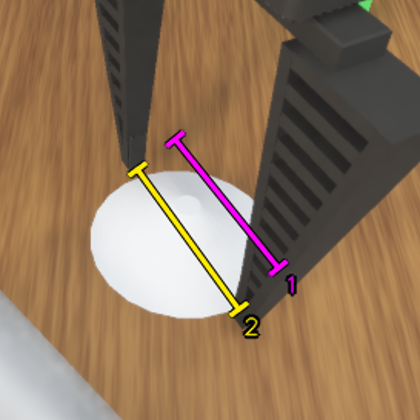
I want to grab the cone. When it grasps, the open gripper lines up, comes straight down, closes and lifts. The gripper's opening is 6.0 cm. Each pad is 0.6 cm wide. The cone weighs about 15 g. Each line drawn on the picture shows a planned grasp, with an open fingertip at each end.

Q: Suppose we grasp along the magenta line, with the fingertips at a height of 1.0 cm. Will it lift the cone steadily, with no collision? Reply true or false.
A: false
